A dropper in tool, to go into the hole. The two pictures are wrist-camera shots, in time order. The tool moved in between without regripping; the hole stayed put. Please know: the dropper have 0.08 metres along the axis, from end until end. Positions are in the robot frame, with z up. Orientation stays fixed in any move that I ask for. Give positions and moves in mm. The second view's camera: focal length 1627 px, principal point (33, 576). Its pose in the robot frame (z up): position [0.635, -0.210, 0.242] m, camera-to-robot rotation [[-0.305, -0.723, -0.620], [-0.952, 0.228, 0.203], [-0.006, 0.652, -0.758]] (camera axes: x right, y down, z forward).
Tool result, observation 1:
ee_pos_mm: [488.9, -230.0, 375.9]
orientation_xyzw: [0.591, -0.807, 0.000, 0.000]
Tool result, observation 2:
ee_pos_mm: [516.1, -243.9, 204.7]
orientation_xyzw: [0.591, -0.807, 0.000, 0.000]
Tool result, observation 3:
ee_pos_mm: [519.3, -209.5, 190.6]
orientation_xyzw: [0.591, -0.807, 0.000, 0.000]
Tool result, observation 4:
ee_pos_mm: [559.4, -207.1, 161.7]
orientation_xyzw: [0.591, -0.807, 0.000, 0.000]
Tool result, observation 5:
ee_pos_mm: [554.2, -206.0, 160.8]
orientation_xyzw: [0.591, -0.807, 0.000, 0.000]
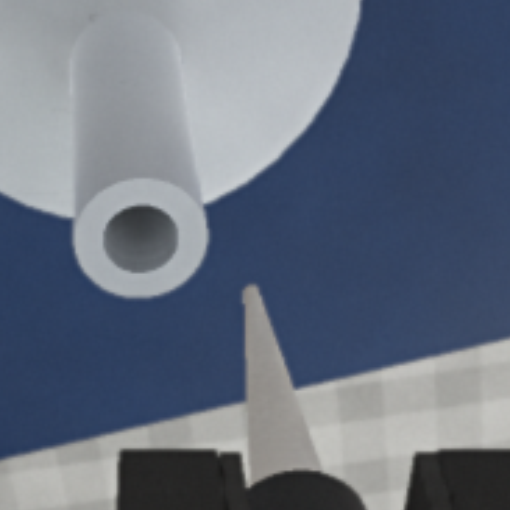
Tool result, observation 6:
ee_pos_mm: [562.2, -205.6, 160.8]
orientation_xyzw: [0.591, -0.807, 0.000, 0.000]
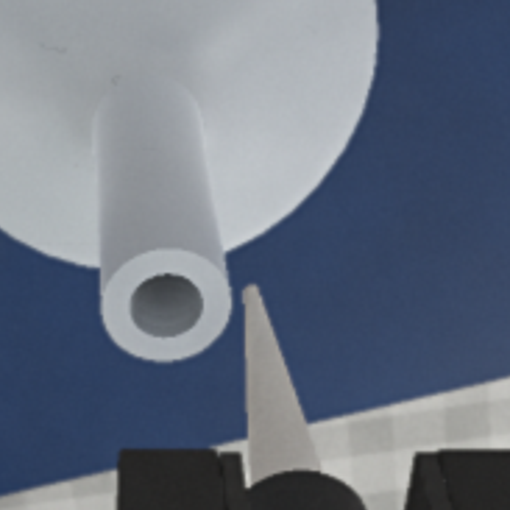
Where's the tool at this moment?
[562.2, -205.6, 160.8]
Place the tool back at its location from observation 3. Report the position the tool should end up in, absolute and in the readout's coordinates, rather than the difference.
[519.3, -209.5, 190.6]
